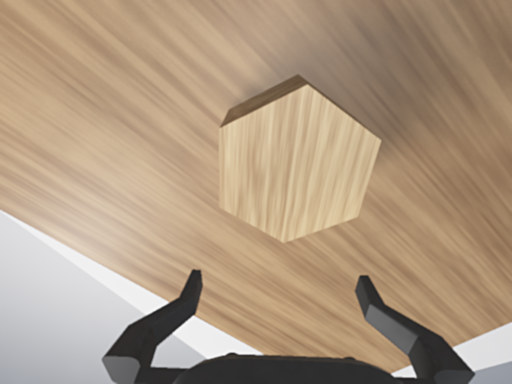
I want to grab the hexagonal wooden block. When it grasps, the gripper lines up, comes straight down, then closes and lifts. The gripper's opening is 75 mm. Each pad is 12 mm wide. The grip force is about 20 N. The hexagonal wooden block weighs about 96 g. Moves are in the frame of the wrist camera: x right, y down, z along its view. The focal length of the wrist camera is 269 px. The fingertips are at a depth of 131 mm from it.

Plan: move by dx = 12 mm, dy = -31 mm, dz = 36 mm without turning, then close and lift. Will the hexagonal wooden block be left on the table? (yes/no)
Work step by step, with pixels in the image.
Open fingertips: (232, 210) and (353, 213)
Their height above the table: 12 mm
Way in: clear.
The fingers overlap it by 24 mm from their tips.
They meet a corner or a slope.
That's too steep for friction to hold.
Answer: yes

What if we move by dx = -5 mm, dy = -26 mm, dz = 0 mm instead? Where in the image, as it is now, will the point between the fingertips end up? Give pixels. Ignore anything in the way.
(269, 227)

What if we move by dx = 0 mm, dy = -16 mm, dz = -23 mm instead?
(284, 260)
